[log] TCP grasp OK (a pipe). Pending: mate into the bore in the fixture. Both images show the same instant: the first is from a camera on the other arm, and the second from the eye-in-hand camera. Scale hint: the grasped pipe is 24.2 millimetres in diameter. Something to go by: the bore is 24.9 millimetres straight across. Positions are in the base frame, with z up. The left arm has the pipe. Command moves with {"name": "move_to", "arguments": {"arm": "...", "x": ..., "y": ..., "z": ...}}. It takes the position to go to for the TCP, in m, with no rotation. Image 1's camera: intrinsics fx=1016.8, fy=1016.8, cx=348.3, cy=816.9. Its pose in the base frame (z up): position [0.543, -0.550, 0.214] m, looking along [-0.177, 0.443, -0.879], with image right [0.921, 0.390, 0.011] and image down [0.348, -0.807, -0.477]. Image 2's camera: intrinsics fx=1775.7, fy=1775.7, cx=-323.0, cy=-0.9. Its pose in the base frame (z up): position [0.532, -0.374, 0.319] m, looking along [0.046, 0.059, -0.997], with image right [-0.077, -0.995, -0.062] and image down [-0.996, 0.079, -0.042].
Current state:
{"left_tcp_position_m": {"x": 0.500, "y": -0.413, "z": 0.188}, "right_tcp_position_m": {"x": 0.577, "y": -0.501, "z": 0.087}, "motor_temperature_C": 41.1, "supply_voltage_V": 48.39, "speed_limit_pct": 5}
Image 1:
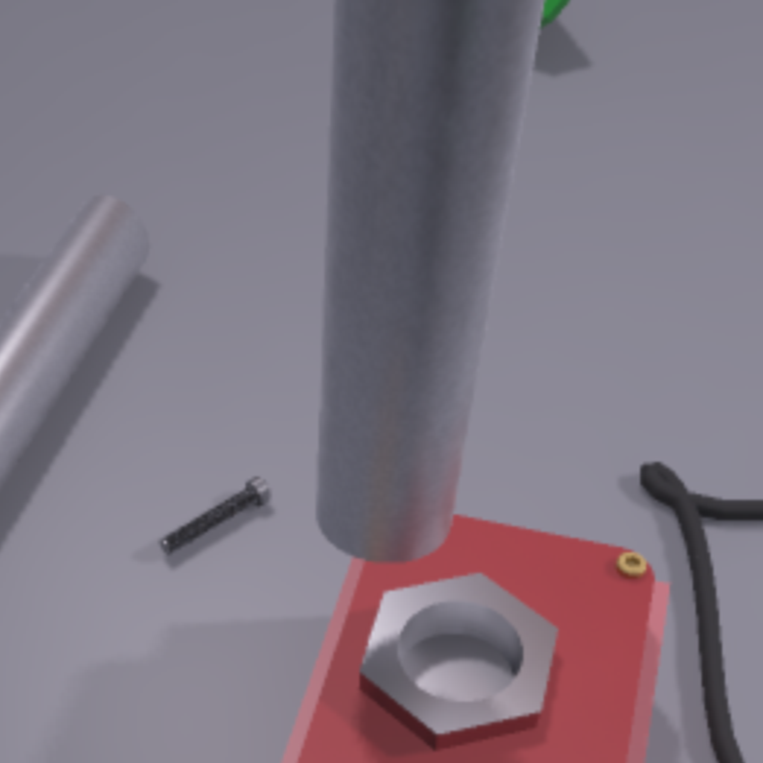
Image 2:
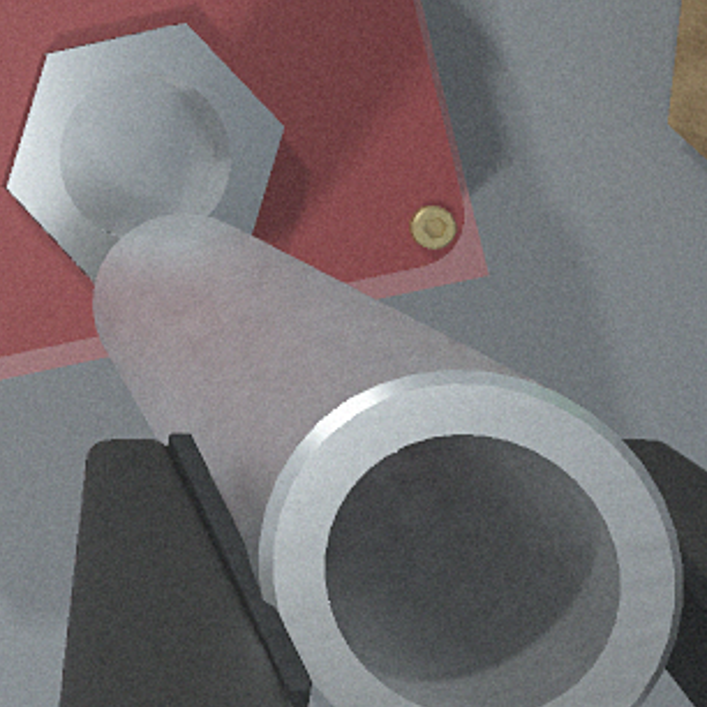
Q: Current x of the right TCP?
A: 0.577
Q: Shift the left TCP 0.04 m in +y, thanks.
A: {"name": "move_to", "arguments": {"arm": "left", "x": 0.500, "y": -0.373, "z": 0.188}}
